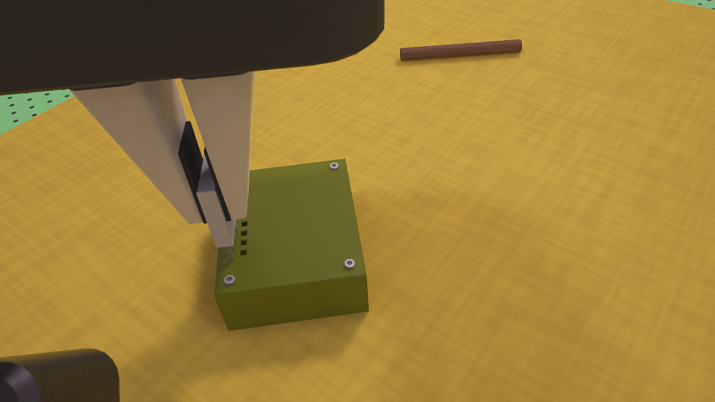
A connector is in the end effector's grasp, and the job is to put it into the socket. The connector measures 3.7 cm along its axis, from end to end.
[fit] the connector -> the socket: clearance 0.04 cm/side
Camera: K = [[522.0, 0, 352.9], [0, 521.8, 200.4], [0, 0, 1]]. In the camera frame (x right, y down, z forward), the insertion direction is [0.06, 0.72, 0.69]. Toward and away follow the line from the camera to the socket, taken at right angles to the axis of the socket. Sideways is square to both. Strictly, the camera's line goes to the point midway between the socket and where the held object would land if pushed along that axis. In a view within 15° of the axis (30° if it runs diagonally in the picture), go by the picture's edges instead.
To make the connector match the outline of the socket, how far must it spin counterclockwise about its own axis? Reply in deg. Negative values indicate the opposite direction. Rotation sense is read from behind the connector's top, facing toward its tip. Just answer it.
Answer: 2

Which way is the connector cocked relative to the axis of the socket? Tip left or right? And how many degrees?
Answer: 0°
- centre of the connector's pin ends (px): (233,243)
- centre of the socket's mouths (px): (243,237)
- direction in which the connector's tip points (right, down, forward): [0.06, 0.73, 0.68]

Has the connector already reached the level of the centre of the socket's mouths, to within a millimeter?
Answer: yes
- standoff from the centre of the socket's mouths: 0 mm
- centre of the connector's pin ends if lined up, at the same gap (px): (243,237)
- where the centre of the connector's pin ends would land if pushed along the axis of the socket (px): (233,244)
